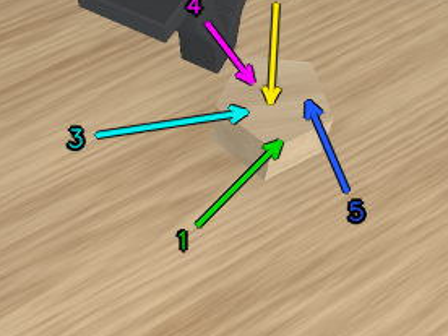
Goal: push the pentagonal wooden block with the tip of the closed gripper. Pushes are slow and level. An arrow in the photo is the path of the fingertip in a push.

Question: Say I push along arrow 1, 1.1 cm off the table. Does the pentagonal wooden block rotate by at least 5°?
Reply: Yes.
